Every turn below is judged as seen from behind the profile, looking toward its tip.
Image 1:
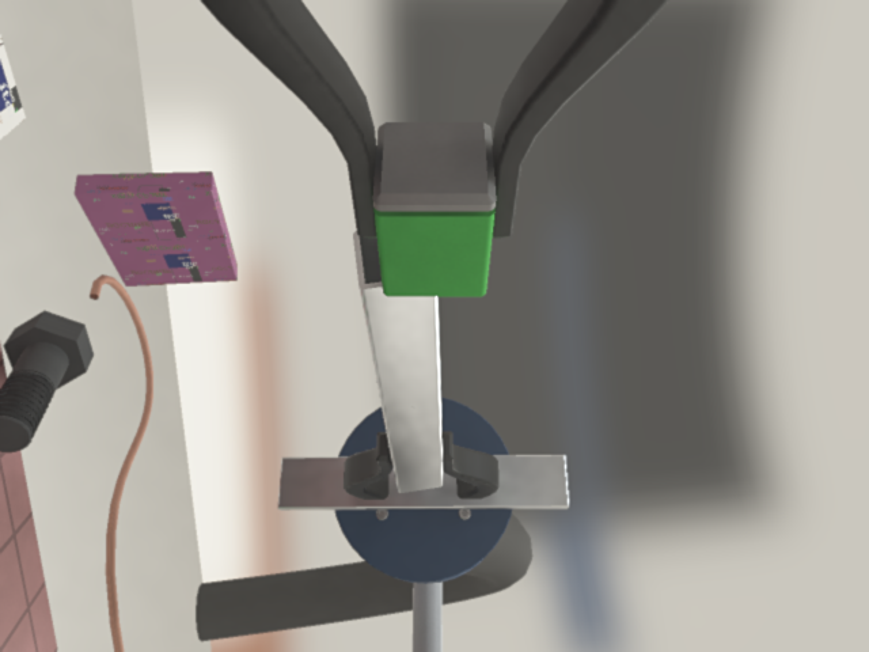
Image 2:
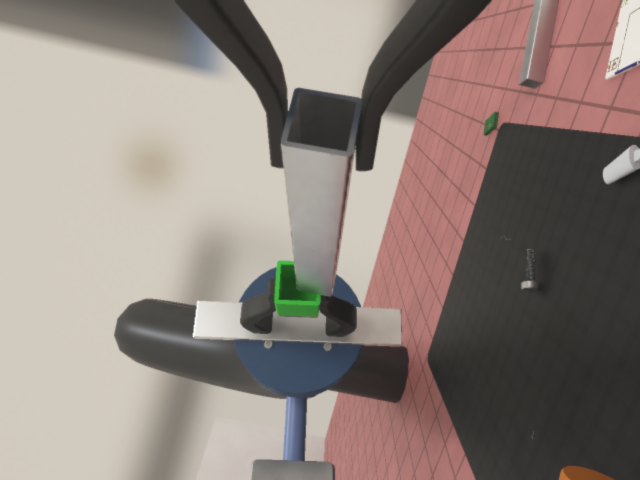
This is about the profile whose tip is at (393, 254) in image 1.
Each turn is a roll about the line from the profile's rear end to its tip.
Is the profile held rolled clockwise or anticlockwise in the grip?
Clockwise
